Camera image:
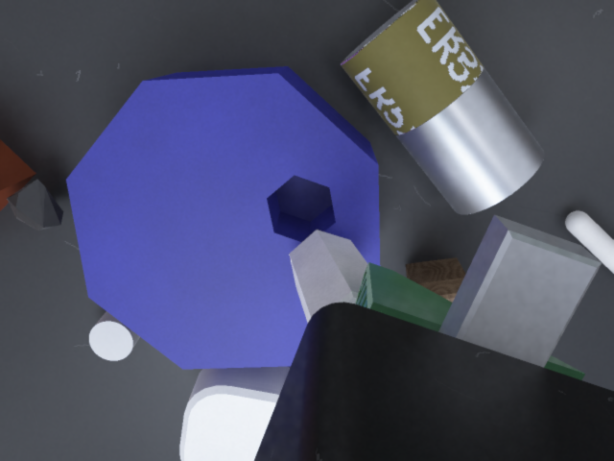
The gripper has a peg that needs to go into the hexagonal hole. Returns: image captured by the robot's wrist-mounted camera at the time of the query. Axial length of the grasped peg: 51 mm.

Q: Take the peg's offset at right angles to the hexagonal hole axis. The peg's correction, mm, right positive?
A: -8 mm
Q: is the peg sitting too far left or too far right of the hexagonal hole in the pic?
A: too far right
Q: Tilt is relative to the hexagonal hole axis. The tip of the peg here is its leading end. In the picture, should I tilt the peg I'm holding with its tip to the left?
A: No
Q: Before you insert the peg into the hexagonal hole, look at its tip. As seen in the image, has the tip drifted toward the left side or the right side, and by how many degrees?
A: The left side, 9 degrees
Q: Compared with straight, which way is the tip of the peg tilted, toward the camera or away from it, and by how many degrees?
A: Away from the camera, 4°
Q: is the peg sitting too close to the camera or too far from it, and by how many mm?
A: too far from the camera, 14 mm
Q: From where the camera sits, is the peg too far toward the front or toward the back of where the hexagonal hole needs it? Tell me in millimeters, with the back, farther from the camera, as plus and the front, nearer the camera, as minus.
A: +14 mm
